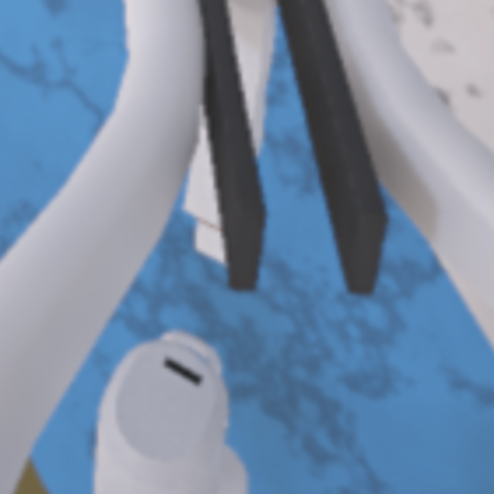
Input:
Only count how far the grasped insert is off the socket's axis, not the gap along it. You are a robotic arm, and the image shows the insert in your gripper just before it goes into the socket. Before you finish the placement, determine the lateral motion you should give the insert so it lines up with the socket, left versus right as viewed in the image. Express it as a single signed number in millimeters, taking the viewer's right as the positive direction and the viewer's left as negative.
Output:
-2 mm
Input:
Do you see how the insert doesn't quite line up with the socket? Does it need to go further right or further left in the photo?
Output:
It needs to go further left.
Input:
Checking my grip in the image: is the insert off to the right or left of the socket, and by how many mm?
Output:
Right, 2 mm
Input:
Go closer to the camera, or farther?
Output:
Closer.
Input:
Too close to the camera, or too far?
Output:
Too far.
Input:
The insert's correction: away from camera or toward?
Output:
Toward the camera.
